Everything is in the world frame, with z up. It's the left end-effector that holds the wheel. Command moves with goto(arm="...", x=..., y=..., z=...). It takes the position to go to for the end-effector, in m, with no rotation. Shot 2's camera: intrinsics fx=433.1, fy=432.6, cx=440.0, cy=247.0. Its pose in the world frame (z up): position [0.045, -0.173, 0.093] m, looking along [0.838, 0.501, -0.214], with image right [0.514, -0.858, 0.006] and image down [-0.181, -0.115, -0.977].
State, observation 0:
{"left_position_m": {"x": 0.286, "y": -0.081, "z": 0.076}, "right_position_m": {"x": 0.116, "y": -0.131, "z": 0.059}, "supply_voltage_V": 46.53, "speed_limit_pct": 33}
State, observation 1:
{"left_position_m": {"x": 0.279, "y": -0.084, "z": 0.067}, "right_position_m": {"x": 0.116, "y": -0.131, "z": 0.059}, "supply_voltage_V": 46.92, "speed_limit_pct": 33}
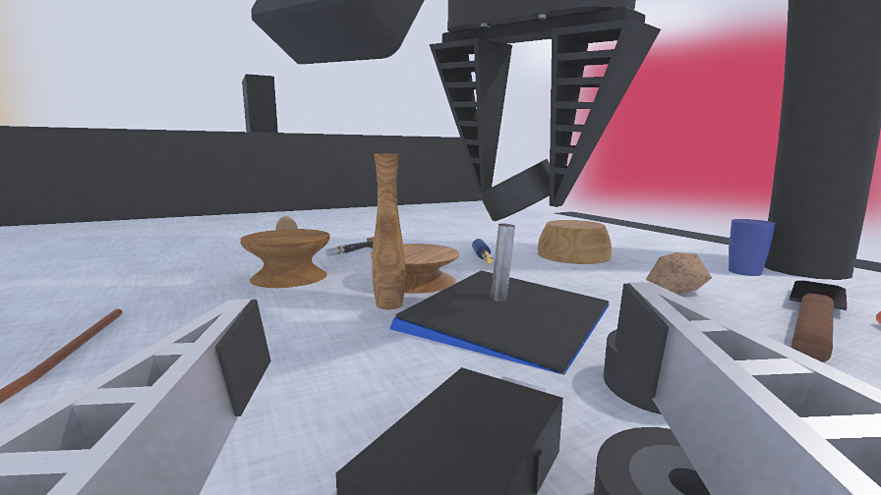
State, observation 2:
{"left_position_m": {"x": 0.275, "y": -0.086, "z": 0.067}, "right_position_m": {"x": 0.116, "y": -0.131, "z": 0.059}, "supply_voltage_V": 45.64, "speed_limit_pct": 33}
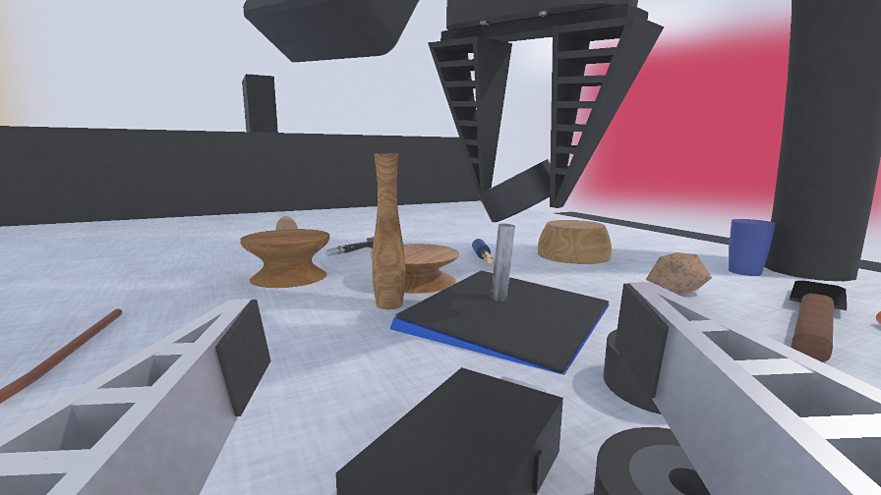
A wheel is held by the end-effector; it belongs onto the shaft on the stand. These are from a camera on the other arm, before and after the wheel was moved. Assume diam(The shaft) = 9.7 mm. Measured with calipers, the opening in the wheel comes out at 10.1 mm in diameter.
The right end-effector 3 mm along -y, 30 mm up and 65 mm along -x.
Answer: goto(arm="right", x=0.051, y=-0.134, z=0.089)
